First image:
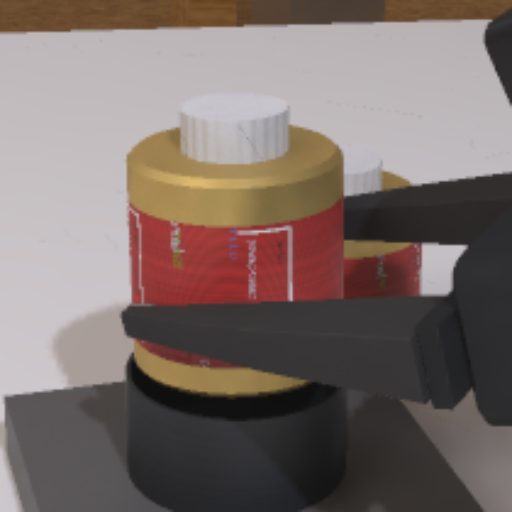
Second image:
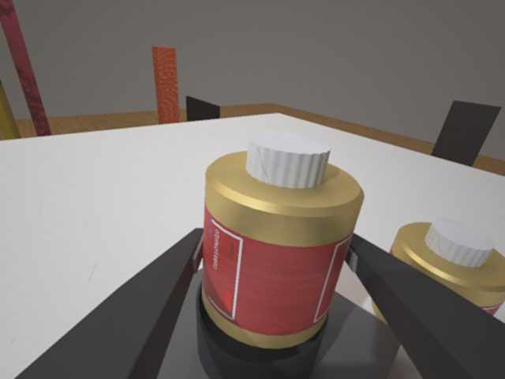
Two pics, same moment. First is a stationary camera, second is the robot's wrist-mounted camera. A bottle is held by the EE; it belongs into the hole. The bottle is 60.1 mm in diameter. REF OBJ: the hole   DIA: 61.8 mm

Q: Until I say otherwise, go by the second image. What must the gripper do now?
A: Tilt the bottle's upper end 3 degrees nearer to the camera, pivoting on its leading end. Move the bottle 0.8 mm to the left. Then push it straight in.
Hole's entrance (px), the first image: (237, 367)
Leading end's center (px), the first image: (239, 356)
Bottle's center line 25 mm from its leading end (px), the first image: (237, 274)
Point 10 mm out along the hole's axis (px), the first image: (237, 335)
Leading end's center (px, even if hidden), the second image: (264, 290)
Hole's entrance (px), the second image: (262, 294)
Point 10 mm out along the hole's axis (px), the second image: (264, 280)
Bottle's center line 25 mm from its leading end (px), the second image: (271, 249)
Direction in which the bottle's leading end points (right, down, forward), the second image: [-0.10, 0.90, 0.42]
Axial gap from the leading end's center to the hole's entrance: 3.1 mm
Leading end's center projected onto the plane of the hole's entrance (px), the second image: (263, 294)
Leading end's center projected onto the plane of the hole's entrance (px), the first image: (239, 366)
